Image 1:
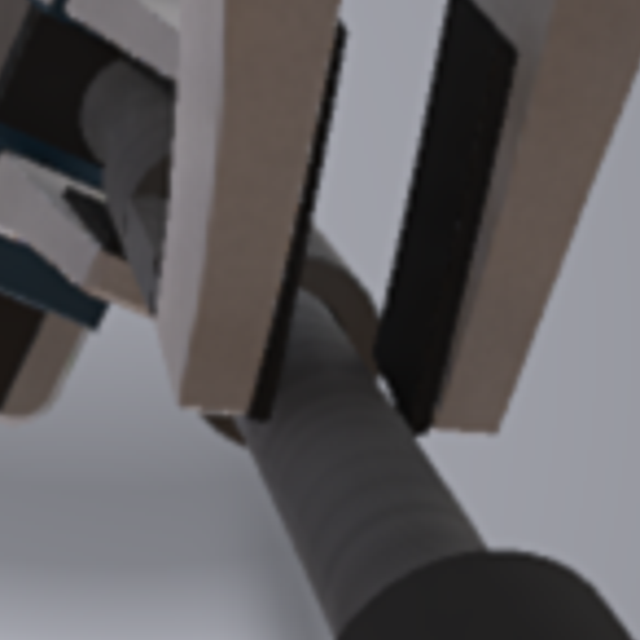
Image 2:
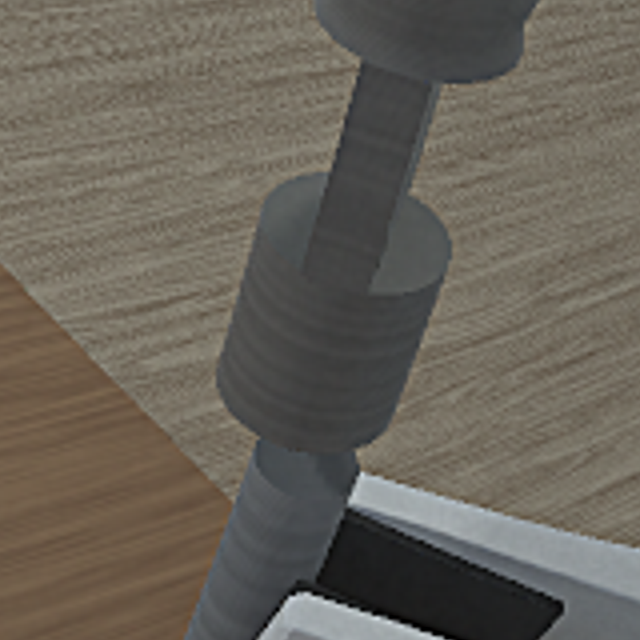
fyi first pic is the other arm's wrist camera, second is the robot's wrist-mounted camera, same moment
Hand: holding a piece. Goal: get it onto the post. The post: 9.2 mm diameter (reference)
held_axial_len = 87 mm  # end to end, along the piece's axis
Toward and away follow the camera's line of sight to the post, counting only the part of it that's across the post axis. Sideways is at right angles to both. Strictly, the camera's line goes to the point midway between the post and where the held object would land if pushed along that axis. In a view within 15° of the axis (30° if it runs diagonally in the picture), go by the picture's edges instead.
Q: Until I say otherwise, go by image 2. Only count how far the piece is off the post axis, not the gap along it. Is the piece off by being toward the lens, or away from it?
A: Away from the lens, 2 mm.
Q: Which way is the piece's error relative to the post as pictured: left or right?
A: Left
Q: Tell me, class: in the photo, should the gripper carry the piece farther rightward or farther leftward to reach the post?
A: It should carry it farther rightward.
